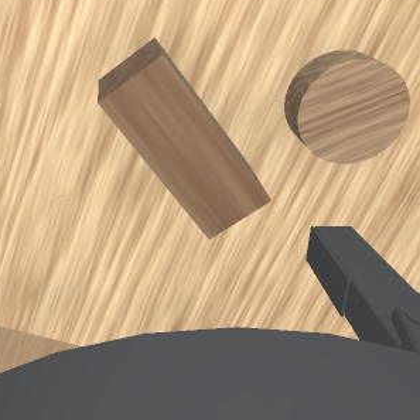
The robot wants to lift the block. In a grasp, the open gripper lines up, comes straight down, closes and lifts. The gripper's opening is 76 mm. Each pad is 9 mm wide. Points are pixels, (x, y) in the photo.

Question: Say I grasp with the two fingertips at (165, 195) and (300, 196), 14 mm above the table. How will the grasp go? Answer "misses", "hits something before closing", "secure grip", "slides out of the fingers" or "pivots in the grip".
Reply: slides out of the fingers
